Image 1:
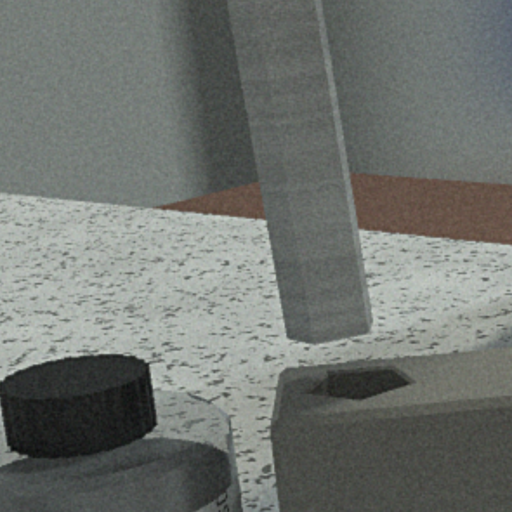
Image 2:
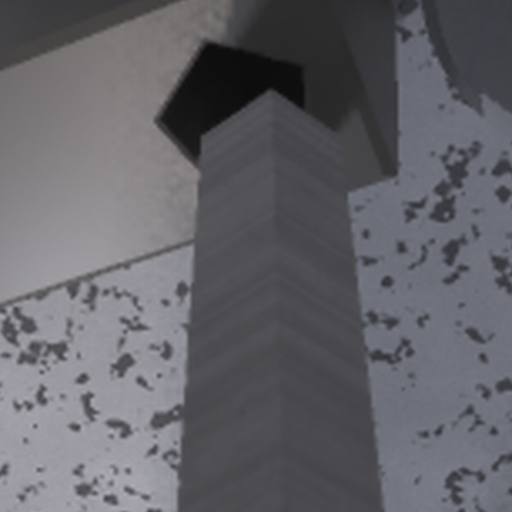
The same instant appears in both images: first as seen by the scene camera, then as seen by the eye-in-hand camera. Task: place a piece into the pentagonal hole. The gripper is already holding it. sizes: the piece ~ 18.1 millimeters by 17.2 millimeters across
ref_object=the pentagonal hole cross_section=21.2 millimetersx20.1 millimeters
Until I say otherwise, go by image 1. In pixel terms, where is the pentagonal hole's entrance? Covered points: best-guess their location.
(359, 382)
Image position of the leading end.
(333, 332)
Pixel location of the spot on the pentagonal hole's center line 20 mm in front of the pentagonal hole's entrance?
(350, 286)
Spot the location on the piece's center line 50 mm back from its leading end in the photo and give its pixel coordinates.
(291, 84)
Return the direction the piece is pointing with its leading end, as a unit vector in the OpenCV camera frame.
[0.12, 0.96, 0.24]
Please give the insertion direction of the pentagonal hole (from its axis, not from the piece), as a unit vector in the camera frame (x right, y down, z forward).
[0.05, 0.96, 0.29]
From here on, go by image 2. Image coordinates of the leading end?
(270, 157)
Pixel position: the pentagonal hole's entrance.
(239, 117)
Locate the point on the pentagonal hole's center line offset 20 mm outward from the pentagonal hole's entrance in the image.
(224, 184)
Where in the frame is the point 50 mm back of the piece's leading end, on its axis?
(276, 388)
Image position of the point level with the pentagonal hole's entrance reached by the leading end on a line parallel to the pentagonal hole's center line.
(276, 125)
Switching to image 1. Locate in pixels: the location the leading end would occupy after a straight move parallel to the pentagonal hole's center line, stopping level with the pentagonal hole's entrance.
(338, 379)
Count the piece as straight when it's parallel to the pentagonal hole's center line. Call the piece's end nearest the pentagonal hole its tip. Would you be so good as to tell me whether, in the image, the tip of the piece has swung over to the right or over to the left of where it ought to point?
It has swung 4° over to the right.
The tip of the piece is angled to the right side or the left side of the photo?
It is angled to the right side.
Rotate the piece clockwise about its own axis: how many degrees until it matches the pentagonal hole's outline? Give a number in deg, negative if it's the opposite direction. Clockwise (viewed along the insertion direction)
-23
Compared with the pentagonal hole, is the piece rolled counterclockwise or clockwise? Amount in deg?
Clockwise, 23°
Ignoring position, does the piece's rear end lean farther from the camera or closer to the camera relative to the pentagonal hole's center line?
Farther
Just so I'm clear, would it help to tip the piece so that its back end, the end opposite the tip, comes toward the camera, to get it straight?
Yes
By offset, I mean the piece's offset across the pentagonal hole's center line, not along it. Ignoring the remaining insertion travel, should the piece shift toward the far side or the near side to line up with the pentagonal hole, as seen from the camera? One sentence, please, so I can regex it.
It should shift toward the near side.
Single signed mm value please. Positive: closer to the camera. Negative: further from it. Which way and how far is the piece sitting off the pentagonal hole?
-2.9
